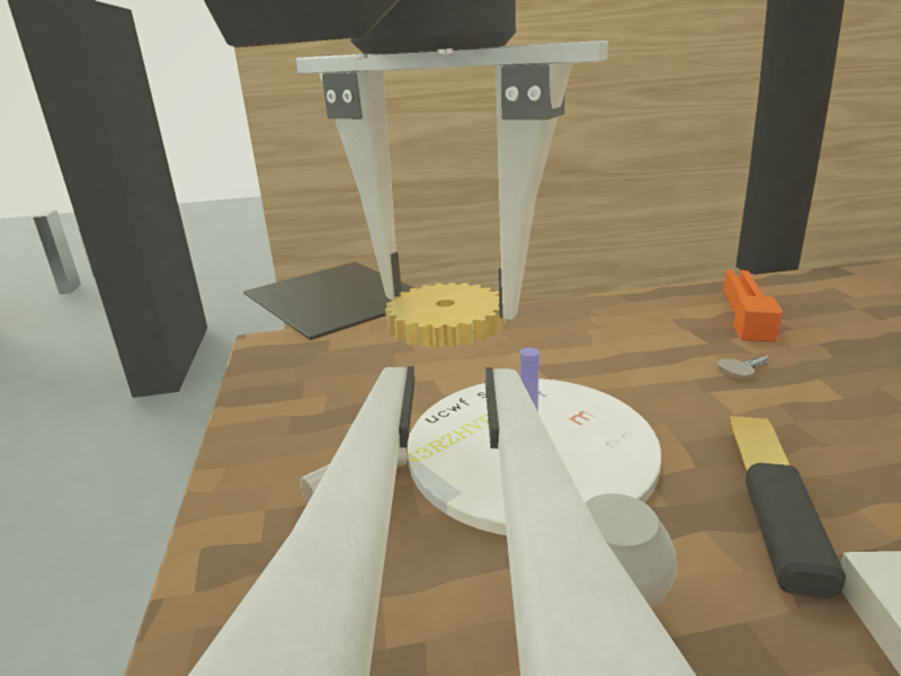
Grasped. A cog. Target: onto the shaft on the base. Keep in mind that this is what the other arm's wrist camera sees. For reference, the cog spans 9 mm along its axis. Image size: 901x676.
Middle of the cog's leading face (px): (446, 322)
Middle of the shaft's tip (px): (529, 351)
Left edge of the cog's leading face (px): (394, 324)
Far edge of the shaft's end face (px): (529, 347)
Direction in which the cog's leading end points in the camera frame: [0.06, 0.91, 0.42]
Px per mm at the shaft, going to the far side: 1.1
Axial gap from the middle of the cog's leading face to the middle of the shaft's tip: 6.6 mm
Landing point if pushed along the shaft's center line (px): (447, 336)
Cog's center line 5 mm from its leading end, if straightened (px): (445, 311)
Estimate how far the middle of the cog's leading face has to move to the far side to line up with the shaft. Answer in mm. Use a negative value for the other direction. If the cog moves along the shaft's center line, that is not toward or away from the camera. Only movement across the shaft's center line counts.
-17.3
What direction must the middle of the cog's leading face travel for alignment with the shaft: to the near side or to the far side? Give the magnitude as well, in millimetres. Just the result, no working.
17.3 mm to the near side
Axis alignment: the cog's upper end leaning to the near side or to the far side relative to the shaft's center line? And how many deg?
0 deg
